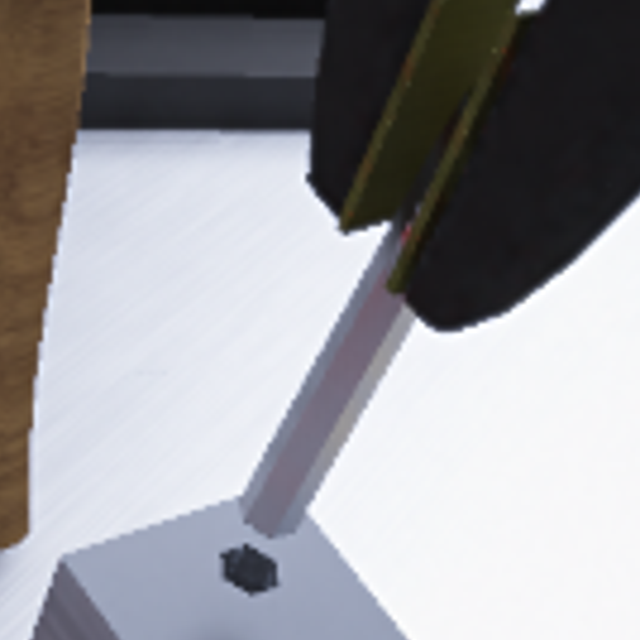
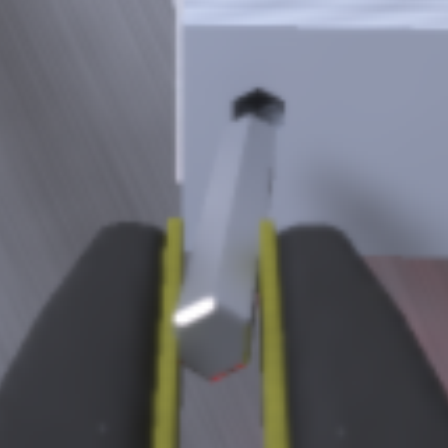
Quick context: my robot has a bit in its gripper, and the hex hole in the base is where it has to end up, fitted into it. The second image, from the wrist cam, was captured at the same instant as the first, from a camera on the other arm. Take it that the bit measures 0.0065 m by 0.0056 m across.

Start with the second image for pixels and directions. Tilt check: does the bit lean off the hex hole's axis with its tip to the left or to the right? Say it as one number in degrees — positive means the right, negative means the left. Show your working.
Tip at (250, 141)
30 mm back along its center line: (230, 244)
If it were straight, that would be at (250, 302)
The difference has a component of 19.2 px to the left
At about 11.27 px/mm, that's 19.2 / 11.27 = 1.7 mm
Its tail end leans asin(1.7 / 30) = 3° that way, so its tip points to the right
Answer: 3
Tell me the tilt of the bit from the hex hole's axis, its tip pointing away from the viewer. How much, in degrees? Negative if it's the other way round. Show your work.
If it were straight, the bit would be seen about 28° from end-on
It's seen about 18° from end-on
Its tail end leans 28 - 18 = 10° toward the viewer, so its tip points away from the viewer
Answer: 10
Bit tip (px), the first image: (264, 519)
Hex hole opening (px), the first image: (249, 569)
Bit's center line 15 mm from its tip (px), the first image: (329, 404)
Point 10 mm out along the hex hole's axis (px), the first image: (280, 504)
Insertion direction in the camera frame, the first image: [-0.39, 0.65, 0.65]
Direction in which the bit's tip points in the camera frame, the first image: [-0.47, 0.73, 0.50]
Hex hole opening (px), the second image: (258, 114)
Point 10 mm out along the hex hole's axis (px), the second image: (259, 157)
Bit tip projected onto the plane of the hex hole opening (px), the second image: (250, 113)
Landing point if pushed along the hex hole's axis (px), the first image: (244, 562)
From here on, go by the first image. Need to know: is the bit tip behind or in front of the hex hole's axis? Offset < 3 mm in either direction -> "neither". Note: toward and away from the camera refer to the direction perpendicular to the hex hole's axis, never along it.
neither
